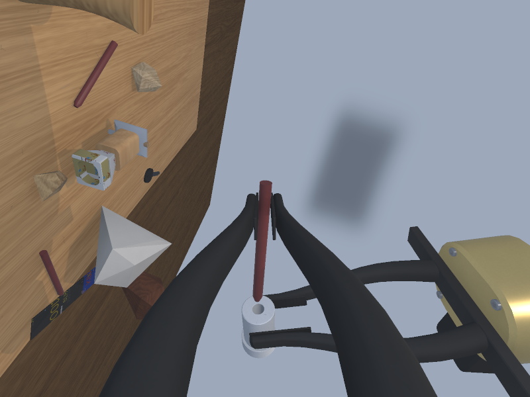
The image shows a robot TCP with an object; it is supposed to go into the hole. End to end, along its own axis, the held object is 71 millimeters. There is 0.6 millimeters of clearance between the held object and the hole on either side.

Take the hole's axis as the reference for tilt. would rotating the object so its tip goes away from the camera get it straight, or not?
yes
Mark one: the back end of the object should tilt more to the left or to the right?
left
